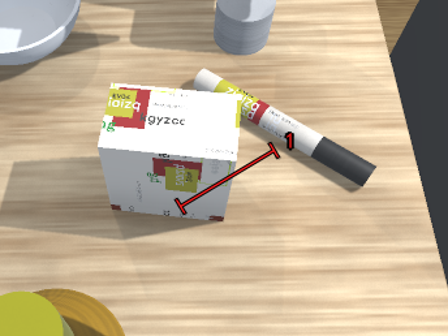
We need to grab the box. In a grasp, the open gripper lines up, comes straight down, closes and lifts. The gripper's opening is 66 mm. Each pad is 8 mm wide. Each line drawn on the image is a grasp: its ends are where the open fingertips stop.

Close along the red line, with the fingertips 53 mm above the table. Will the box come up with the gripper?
No
